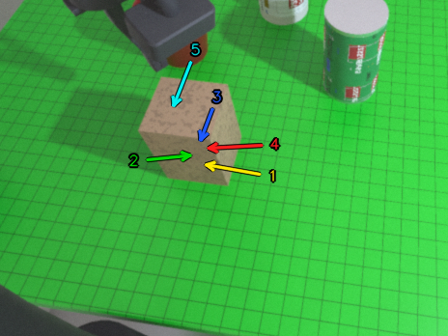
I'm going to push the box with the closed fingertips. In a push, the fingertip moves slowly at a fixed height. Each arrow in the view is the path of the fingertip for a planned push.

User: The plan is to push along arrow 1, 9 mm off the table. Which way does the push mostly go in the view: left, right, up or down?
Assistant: left

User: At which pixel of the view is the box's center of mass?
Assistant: (196, 133)

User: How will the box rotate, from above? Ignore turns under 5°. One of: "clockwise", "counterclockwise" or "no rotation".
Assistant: clockwise
